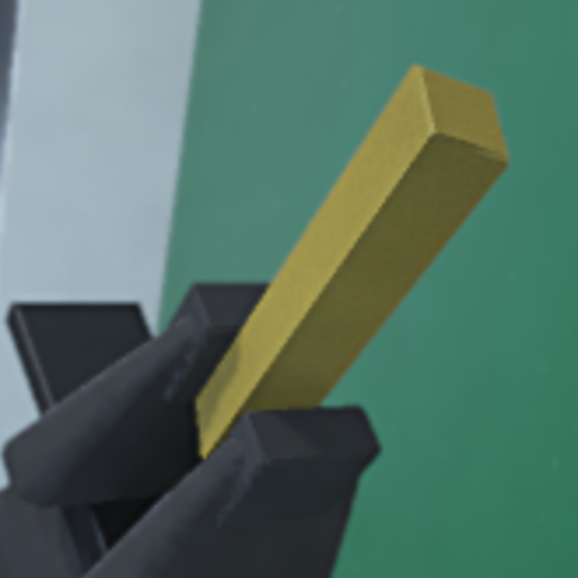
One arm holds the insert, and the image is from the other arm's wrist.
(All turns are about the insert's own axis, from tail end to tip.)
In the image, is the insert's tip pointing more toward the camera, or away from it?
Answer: toward
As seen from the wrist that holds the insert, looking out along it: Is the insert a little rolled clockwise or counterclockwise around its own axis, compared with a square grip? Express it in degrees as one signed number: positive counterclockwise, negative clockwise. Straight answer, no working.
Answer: 15
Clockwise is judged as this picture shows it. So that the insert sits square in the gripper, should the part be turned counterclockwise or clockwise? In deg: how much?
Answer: 15° counterclockwise
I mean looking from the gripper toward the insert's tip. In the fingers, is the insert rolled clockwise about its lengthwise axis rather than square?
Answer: no
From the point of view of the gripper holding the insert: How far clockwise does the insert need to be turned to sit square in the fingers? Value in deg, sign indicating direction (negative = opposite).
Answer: 15
